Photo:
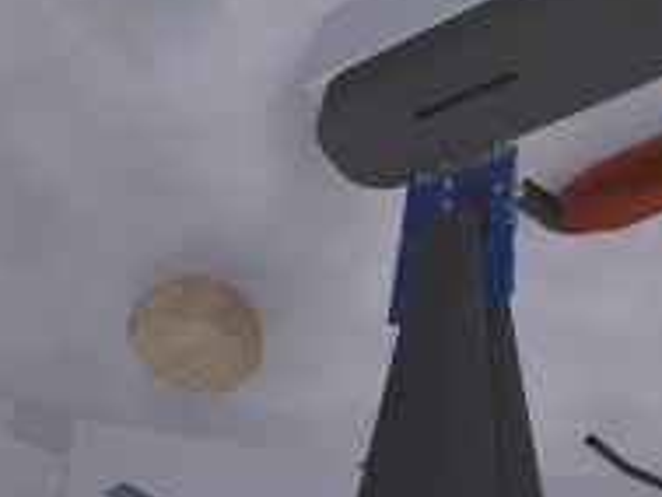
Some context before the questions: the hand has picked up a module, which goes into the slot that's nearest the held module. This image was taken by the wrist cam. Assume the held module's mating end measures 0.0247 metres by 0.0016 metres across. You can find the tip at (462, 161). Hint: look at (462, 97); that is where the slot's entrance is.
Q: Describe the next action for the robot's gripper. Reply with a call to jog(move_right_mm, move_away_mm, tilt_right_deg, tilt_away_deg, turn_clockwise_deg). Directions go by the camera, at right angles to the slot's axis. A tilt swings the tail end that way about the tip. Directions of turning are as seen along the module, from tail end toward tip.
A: jog(0.3, -5.5, 4, -7, 0)
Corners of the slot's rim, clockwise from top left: (411, 117), (512, 71), (516, 78), (415, 123)
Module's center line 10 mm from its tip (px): (458, 197)
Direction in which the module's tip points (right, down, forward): [0.09, -0.74, 0.67]
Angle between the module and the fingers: 7.6°
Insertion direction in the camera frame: [0.02, -0.66, 0.75]
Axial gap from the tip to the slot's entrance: 15.3 mm
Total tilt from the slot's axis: 7.6°
